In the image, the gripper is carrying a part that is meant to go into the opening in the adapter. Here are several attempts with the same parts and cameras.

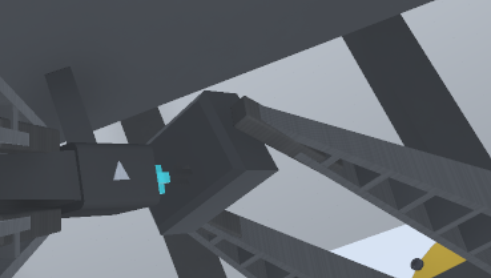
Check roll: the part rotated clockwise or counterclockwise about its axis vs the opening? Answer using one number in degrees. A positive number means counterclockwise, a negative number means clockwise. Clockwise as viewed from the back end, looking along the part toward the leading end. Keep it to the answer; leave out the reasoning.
-20

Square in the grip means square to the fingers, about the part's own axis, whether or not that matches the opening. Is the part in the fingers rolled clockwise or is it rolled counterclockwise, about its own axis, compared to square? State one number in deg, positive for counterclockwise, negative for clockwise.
10

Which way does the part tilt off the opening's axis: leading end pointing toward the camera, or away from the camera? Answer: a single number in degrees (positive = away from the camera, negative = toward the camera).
0

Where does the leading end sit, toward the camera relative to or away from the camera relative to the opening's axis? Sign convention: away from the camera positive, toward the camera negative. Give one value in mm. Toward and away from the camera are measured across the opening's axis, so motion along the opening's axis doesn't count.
-1.3

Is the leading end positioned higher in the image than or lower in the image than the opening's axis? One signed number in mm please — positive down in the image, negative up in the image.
0.9

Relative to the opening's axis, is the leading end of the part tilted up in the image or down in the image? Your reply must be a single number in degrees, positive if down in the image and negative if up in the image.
0

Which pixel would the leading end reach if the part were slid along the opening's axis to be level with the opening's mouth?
[184, 179]

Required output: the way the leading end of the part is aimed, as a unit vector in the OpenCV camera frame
[0.77, -0.01, 0.63]

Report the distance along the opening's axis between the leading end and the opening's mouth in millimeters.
9.9 mm

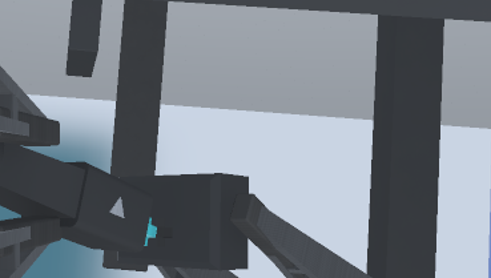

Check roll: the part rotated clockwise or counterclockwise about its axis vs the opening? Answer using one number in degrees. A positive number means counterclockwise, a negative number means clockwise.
-1

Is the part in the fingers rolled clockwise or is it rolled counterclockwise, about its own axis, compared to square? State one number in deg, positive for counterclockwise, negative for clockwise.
0

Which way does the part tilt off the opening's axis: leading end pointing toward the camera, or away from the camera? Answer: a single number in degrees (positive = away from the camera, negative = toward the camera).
0

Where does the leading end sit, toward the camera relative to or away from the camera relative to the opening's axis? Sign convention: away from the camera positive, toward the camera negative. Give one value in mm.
-2.3

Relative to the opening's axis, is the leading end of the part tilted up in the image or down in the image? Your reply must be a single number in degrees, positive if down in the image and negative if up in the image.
14

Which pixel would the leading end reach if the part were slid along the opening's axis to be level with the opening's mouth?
[167, 232]

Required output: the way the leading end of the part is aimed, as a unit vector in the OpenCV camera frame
[0.68, 0.31, 0.67]

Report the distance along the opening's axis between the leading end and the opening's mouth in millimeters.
9.8 mm

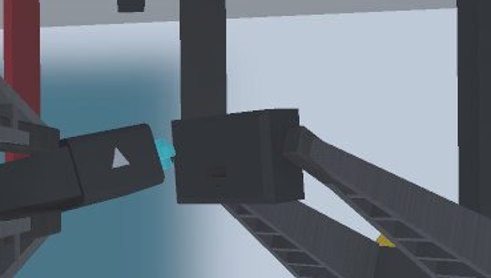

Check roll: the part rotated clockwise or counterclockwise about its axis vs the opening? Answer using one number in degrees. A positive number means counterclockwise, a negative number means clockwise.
12

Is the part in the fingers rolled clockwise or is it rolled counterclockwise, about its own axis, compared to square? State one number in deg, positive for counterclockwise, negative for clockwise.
12

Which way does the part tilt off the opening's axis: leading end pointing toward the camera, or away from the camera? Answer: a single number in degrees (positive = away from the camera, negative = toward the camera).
-4

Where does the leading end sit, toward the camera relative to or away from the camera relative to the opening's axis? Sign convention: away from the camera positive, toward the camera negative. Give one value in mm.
-3.6

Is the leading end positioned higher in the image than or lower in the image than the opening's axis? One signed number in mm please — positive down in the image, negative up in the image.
-6.2

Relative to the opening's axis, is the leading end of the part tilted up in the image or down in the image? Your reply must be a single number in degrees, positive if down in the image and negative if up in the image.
-6

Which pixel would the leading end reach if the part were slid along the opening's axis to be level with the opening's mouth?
[222, 148]

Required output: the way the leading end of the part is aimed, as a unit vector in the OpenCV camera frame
[0.80, -0.18, 0.57]

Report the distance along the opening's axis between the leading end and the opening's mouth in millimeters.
23.4 mm

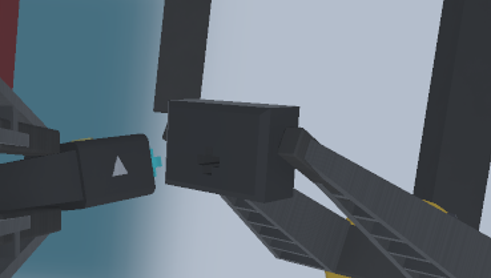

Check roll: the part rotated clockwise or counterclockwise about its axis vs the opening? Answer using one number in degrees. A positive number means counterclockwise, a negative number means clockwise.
13

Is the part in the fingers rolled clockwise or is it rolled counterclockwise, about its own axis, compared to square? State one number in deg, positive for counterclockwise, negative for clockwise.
5

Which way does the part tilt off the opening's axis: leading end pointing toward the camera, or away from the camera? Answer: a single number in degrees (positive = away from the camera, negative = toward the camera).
2

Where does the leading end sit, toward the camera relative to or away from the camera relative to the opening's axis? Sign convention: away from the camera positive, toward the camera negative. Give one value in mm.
2.8

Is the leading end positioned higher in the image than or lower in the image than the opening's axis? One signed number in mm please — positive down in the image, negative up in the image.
-1.4

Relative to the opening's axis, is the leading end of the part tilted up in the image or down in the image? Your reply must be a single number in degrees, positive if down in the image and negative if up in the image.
-2

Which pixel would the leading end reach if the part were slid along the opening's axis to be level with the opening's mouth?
[199, 156]

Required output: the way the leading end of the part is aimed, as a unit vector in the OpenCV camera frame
[0.72, -0.11, 0.69]

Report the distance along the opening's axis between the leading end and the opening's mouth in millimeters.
20.5 mm

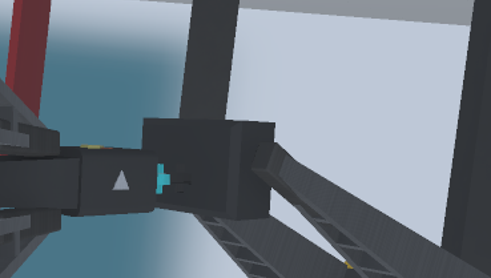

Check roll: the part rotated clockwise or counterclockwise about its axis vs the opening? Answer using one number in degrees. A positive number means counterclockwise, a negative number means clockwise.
0

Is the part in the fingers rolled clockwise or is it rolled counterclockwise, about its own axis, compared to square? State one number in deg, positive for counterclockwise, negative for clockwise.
-6

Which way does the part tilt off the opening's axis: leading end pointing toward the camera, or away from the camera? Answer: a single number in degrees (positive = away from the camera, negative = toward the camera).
0

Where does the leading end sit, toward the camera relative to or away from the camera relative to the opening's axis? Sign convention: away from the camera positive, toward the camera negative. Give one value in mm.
0.0

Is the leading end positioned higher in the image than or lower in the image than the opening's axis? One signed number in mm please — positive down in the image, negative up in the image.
0.0

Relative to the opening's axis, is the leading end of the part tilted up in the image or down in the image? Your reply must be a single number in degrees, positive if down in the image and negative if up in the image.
0

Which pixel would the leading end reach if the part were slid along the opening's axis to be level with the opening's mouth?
[180, 178]

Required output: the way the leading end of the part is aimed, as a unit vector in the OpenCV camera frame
[0.77, -0.01, 0.64]

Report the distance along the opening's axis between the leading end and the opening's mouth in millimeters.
8.1 mm

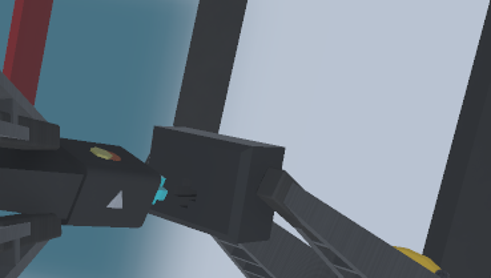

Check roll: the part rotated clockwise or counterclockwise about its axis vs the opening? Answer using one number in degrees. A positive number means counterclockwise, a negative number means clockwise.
-15

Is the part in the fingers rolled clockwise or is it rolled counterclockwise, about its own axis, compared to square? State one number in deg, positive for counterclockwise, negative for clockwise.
-28

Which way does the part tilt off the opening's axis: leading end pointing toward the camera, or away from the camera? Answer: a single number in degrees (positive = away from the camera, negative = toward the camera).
1

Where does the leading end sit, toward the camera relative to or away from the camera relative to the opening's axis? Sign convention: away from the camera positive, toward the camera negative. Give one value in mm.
0.6

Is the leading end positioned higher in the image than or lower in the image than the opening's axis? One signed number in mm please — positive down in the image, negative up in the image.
-1.4

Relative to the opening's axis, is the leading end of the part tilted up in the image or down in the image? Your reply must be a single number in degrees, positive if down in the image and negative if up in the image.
5

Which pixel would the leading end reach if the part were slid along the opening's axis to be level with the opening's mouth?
[183, 188]

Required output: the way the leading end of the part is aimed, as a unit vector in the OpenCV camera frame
[0.76, 0.08, 0.65]

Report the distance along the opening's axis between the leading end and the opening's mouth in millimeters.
10.4 mm
